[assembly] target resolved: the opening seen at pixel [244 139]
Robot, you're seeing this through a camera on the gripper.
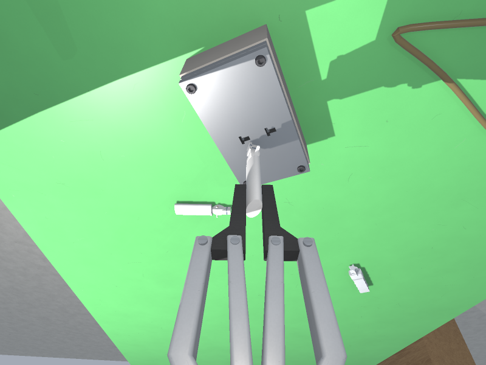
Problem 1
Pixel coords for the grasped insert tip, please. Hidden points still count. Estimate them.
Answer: (252, 146)
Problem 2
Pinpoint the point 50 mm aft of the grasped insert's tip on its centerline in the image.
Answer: (253, 198)
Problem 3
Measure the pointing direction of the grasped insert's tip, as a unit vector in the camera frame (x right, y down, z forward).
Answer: [0.00, -0.69, 0.72]
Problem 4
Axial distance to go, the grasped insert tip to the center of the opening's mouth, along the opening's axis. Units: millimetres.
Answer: 0.2 mm
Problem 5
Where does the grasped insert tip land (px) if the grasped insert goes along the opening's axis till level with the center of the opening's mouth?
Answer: (252, 145)
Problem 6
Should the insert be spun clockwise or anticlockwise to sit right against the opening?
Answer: anticlockwise
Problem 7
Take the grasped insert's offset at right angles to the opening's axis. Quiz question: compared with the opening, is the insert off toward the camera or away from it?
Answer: Away from it
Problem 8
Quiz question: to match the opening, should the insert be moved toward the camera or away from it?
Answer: Toward it
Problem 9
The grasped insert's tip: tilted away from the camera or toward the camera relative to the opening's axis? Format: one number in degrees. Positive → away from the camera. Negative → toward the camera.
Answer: 1
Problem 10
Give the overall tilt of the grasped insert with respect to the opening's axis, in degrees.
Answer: 2 degrees
